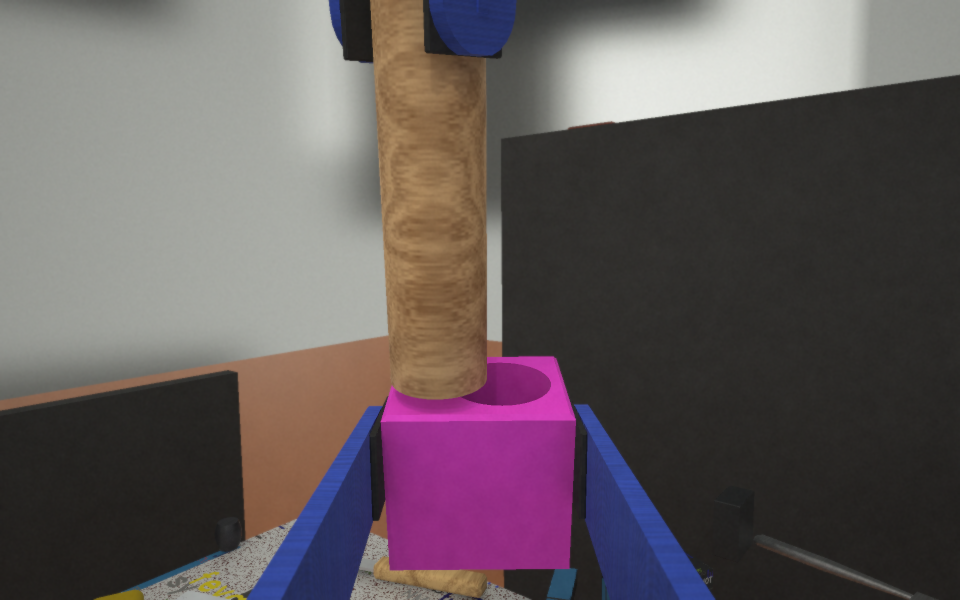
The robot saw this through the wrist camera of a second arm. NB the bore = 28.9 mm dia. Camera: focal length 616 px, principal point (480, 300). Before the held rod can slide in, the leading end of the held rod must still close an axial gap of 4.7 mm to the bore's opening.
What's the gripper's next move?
Shift the held rod 17.2 mm right and 6.5 mm away from the camera. Then push it straight in.
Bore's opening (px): (500, 382)
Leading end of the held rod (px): (439, 377)
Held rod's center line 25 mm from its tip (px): (436, 290)
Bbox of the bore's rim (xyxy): [450, 362, 551, 405]
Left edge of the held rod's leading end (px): (391, 378)
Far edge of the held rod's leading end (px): (441, 359)
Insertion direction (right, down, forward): [0.01, 0.95, 0.30]
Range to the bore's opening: 17.9 cm
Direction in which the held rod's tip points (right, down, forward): [0.01, 0.95, 0.30]
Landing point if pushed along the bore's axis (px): (439, 393)
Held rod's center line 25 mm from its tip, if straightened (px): (436, 290)
